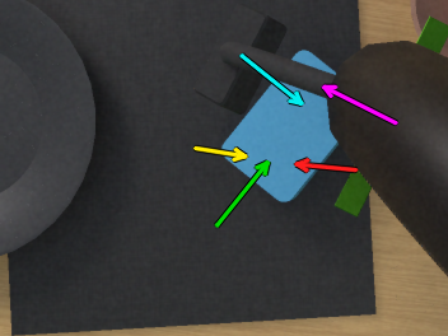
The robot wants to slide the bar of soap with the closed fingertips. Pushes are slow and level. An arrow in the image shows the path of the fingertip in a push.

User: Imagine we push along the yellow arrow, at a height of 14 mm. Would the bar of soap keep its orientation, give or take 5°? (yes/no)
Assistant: no
